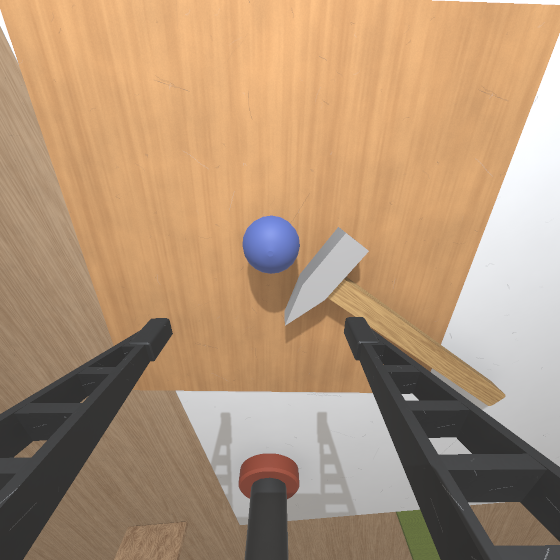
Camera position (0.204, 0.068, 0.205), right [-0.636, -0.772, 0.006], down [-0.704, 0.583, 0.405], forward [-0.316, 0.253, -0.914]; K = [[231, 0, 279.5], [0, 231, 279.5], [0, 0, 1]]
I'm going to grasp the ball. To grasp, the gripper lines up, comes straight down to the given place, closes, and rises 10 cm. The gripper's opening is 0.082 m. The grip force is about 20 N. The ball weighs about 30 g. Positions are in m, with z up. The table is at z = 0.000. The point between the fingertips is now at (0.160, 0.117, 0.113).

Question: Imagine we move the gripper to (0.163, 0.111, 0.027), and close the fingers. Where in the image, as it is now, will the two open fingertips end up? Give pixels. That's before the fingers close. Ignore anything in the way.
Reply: (218, 256) and (320, 256)

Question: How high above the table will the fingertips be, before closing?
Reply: 0.027 m

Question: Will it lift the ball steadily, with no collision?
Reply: Yes.

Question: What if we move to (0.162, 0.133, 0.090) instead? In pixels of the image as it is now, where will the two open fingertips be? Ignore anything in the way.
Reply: (167, 316) and (309, 315)

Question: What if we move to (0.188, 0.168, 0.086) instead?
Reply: (99, 315) and (235, 314)
